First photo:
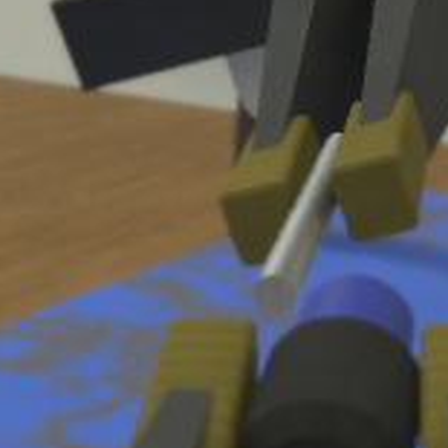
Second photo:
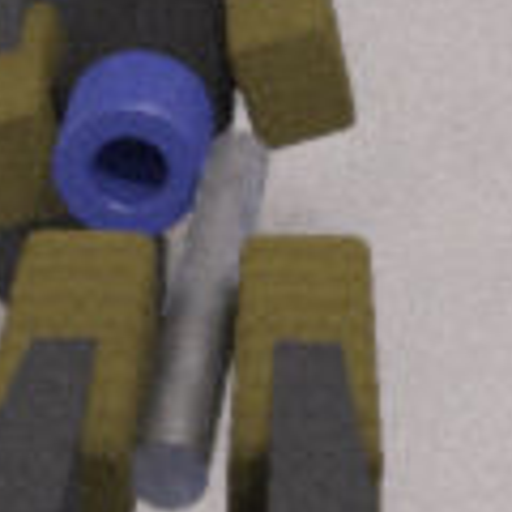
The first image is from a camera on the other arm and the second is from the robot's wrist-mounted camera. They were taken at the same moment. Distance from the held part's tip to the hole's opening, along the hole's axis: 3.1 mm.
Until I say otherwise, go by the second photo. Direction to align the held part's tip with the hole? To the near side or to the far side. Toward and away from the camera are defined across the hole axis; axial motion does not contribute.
far side
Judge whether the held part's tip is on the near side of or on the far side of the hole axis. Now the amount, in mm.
4.1 mm to the near side
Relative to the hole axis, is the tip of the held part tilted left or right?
right
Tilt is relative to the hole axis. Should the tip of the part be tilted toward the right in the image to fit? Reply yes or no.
no
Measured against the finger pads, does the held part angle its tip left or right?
right
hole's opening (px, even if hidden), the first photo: [357, 323]
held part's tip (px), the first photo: [274, 294]
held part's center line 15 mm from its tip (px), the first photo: [308, 221]
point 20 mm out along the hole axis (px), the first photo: [381, 224]
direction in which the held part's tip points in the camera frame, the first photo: [-0.15, 0.38, -0.91]
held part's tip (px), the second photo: [238, 158]
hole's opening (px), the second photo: [128, 173]
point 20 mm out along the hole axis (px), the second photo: [94, 339]
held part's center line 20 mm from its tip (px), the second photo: [200, 327]
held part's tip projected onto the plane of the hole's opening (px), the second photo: [240, 136]
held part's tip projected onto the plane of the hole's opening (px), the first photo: [268, 311]
